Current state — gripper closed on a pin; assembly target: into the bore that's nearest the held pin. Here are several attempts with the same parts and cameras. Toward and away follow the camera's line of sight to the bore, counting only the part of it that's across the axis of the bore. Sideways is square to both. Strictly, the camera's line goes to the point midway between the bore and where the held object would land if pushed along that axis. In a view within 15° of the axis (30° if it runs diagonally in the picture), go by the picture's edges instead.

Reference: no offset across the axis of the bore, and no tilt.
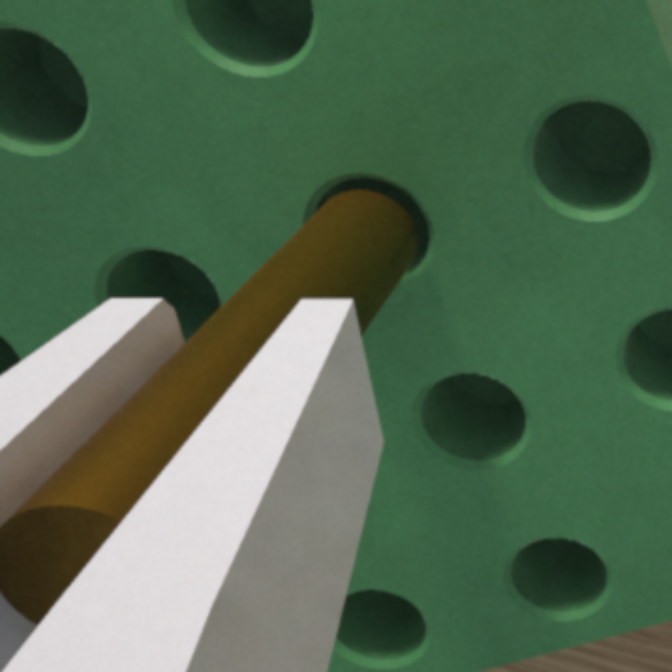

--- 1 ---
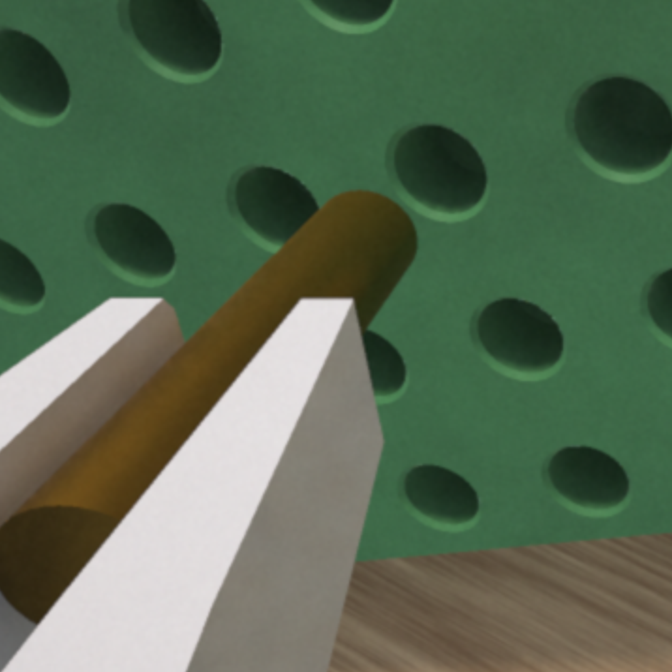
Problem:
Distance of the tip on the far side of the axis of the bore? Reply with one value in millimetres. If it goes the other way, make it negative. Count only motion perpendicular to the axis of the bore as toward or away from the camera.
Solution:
-2.8

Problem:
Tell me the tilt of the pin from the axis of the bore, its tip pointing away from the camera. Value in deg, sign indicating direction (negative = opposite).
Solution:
12

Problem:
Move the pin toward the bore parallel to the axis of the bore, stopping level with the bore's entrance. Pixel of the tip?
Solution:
(446, 161)
